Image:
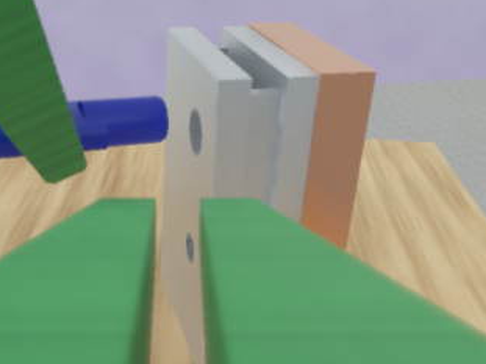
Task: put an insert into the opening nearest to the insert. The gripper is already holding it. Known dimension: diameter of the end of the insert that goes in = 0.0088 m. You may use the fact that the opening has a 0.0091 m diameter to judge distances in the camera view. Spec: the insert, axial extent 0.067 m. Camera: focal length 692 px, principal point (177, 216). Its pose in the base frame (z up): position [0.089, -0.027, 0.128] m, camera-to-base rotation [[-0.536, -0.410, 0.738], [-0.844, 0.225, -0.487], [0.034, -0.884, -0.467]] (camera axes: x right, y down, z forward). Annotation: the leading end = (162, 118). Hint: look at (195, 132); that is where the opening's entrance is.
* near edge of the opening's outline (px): (201, 132)
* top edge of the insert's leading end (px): (160, 97)
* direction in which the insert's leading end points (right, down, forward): [0.95, -0.11, 0.30]
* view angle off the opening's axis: 75°
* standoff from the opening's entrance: 7 mm
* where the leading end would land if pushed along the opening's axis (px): (196, 117)
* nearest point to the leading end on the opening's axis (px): (161, 134)
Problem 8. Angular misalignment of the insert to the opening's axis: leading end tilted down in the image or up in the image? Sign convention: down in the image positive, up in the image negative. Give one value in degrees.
-1
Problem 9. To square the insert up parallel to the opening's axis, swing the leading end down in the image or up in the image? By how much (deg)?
down, 1°
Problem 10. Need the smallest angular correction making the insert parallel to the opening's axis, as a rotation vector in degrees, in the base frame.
[0, 0, -5]
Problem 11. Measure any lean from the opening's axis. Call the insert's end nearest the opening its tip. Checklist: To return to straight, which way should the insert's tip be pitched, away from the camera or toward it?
The tip should be pitched 5° toward the camera.
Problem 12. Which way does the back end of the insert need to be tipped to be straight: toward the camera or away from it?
The back end needs to be tipped away from the camera.
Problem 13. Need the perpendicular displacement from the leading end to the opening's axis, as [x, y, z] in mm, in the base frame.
[0.2, -0.1, -3.1]
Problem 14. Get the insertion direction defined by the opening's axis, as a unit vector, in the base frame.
[-0.32, -0.95, 0.00]
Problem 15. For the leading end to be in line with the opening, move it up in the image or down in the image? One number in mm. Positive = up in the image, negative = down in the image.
-3
